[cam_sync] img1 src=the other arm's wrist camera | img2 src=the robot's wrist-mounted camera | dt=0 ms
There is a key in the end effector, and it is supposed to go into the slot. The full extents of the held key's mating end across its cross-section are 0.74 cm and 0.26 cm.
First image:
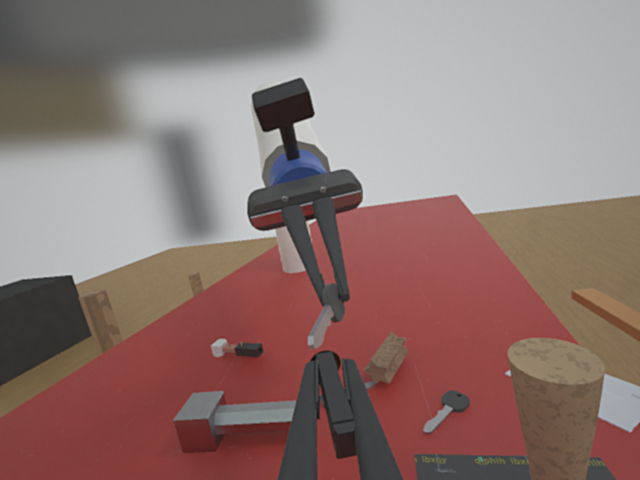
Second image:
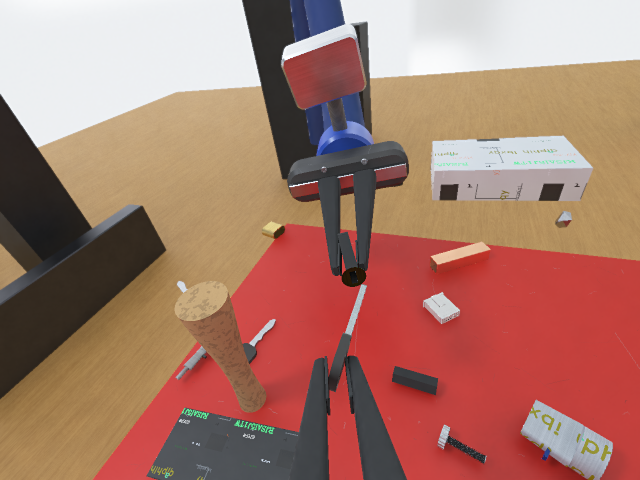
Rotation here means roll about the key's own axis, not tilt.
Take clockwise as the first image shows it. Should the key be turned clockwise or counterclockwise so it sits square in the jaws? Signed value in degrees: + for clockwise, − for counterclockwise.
9.3
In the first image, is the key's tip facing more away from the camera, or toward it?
Toward
